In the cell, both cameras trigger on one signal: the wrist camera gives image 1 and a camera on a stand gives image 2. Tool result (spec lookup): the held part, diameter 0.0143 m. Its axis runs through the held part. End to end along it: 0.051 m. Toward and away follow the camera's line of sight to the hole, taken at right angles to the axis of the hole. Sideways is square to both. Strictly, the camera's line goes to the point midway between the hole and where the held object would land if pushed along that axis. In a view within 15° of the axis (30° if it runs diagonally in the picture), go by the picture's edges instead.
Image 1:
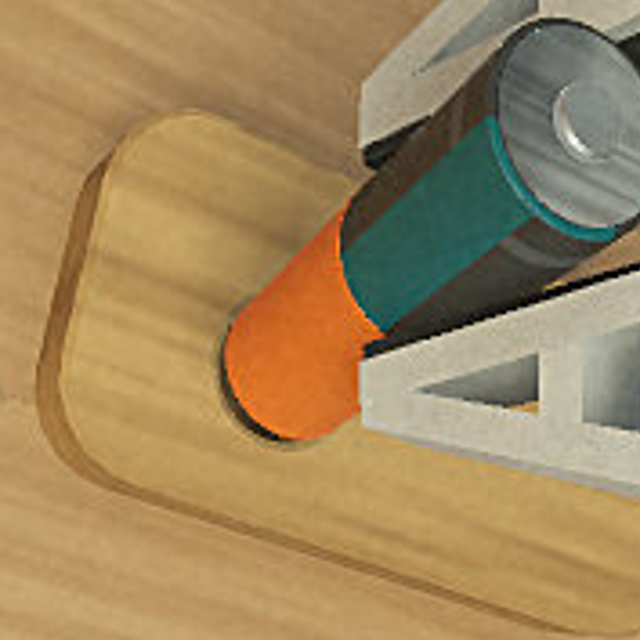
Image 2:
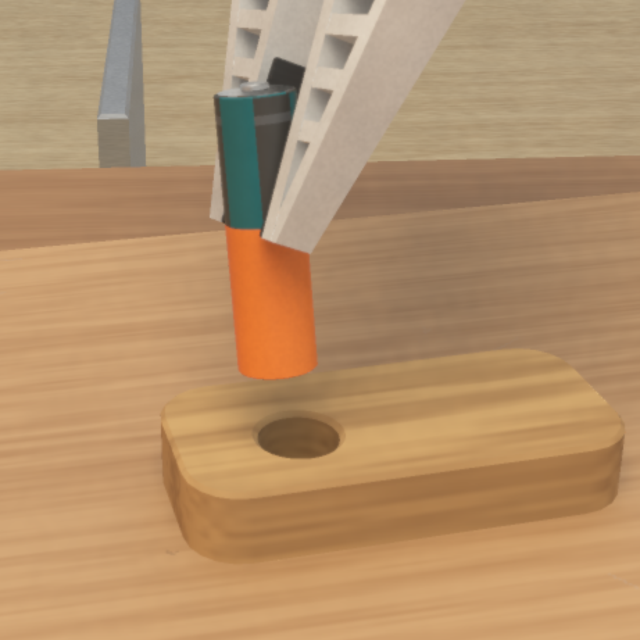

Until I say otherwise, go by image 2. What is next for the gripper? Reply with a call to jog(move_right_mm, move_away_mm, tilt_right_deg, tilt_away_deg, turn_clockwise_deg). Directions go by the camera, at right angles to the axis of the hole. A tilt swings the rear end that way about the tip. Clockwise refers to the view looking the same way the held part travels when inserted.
jog(3.9, 4.6, 5, -10, 0)
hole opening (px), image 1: [286, 371]
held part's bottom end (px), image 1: [292, 368]
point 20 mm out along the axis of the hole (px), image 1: [359, 349]
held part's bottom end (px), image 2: [277, 367]
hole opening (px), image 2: [298, 433]
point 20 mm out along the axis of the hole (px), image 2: [300, 338]
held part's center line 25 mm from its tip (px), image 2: [266, 232]
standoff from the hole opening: 16.5 mm
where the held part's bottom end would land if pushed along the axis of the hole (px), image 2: [277, 446]
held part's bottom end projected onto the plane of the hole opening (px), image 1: [237, 384]
